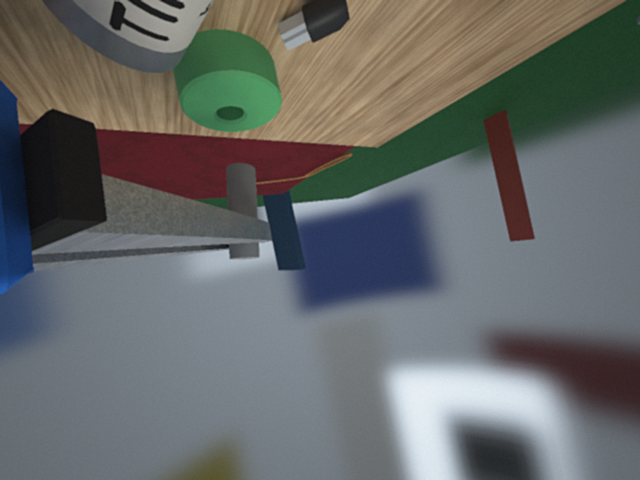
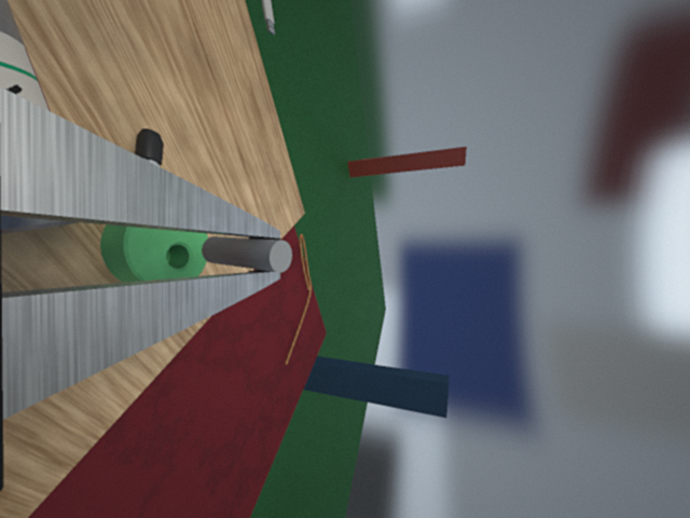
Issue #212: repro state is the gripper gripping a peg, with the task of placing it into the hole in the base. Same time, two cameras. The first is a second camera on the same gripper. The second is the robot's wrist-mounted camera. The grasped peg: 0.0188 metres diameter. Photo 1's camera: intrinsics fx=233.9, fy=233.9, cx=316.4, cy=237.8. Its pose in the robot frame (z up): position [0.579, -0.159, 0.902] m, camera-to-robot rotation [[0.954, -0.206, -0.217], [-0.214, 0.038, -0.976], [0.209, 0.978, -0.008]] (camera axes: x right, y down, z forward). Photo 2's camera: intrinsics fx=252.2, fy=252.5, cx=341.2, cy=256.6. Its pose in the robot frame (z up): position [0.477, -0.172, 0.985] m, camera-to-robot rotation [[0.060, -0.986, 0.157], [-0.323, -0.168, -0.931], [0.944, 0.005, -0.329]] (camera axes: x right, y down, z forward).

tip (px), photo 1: (241, 169)
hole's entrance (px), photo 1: (231, 115)
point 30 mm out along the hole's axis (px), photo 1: (239, 156)
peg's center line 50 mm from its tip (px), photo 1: (244, 241)
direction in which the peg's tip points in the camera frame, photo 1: [-0.08, -0.99, 0.13]
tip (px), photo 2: (214, 249)
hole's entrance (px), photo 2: (180, 256)
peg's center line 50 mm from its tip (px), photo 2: (267, 255)
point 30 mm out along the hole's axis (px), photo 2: (209, 256)
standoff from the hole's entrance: 43 mm
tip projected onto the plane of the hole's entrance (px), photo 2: (170, 250)
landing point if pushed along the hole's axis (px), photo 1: (228, 108)

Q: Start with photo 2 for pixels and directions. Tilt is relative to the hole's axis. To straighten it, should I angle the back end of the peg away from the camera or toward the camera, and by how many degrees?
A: Away from the camera, 9.3 degrees

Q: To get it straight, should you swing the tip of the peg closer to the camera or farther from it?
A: closer

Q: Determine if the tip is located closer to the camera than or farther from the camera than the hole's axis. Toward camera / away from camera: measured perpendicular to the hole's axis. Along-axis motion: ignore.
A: closer

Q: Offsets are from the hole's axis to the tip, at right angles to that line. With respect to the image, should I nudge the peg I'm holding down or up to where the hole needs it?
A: down
